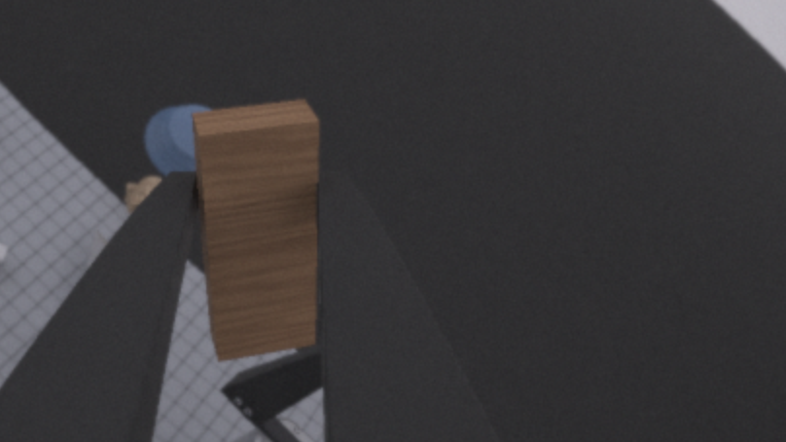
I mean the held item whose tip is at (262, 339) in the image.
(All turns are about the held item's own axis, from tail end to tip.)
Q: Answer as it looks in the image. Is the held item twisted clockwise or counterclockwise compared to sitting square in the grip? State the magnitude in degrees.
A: counterclockwise, 16 deg
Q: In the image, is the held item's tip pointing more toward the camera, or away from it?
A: away
